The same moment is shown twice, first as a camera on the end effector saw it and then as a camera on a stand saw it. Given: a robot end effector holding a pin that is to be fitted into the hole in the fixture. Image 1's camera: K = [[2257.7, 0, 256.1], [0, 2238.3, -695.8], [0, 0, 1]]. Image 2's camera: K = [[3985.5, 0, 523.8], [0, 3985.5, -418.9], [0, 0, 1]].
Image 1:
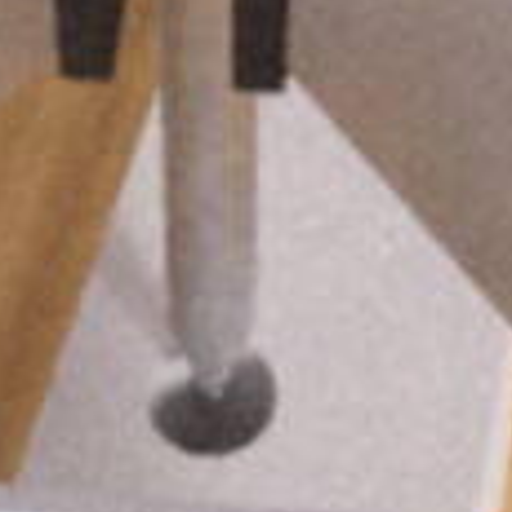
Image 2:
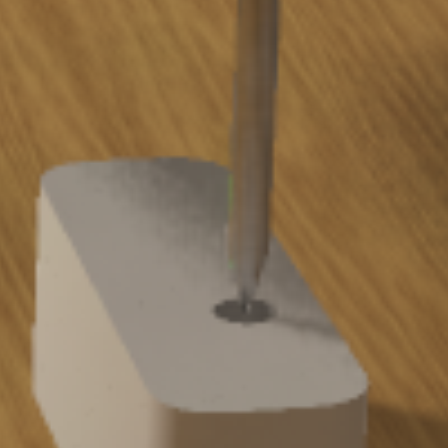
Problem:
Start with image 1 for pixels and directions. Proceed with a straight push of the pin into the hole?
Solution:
Yes. It's lined up and straight, so push it straight in.
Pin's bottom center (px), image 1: x=212, y=393
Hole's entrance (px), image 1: x=211, y=394
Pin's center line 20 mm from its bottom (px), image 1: x=210, y=175
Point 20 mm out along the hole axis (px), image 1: x=208, y=175
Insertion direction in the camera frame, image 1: [0.00, 0.86, 0.51]
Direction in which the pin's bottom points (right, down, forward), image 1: [0.00, 0.86, 0.51]
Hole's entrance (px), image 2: x=245, y=311
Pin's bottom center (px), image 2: x=245, y=310
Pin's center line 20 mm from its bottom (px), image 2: x=252, y=154
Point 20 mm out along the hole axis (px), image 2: x=252, y=155
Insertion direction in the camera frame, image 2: [-0.06, 0.98, 0.20]
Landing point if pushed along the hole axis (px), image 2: x=245, y=311
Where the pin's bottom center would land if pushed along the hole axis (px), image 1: x=212, y=394
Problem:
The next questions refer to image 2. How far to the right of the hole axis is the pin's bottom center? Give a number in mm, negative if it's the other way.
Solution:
-0.1
